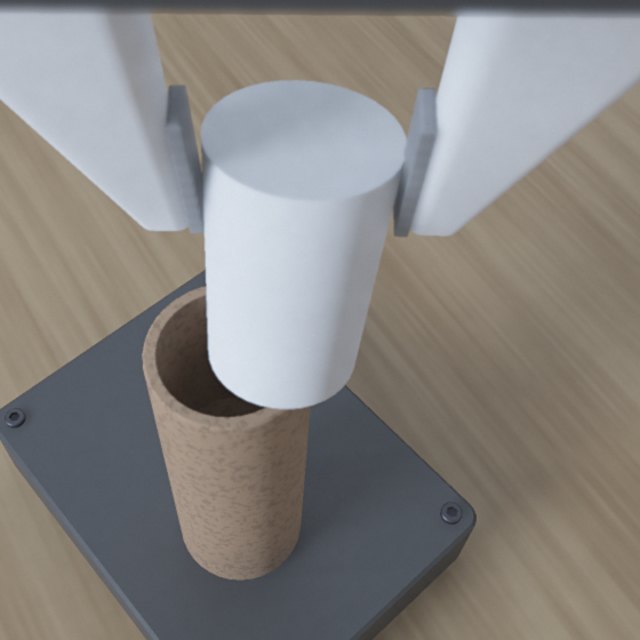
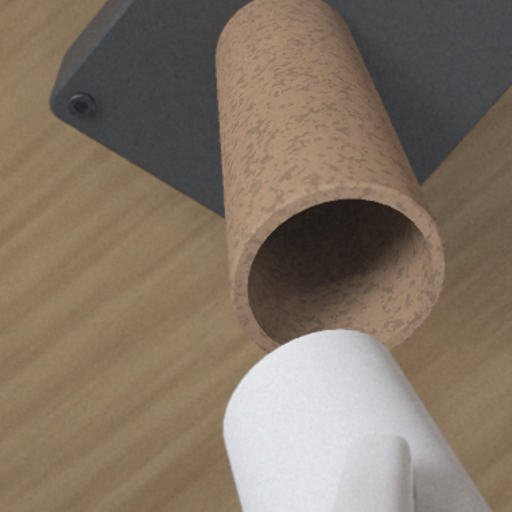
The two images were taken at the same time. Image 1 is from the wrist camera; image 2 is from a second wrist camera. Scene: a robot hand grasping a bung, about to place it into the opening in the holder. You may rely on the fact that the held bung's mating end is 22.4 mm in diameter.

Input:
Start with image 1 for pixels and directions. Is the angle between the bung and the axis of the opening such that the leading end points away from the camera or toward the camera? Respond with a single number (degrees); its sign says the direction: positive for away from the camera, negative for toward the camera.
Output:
-10.4
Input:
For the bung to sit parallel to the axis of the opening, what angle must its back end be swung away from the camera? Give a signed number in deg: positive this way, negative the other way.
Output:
-10.4
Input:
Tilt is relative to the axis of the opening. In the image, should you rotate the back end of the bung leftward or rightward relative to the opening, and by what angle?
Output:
Leftward, 3.7°
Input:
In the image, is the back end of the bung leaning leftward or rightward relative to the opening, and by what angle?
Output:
Rightward, 3.7°
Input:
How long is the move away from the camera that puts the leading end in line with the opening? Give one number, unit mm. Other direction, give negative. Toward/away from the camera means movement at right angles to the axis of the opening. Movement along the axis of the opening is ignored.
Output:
6
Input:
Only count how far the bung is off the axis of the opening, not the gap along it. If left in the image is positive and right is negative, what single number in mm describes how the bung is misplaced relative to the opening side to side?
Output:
-8 mm
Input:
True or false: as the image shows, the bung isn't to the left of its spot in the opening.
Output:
True
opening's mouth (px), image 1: [228, 351]
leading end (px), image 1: [282, 350]
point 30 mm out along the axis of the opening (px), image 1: [219, 233]
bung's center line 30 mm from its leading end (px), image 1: [299, 185]
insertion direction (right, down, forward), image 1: [0.01, 0.57, 0.82]
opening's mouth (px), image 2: [341, 280]
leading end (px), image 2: [314, 406]
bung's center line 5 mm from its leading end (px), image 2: [327, 437]
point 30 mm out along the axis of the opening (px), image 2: [388, 466]
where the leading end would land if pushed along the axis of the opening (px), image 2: [304, 346]
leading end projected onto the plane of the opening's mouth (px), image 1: [281, 385]
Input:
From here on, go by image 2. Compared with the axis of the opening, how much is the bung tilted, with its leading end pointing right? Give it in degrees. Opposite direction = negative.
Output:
-10.5
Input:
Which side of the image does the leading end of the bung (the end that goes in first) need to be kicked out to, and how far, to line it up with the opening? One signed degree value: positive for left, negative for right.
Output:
-10.5°
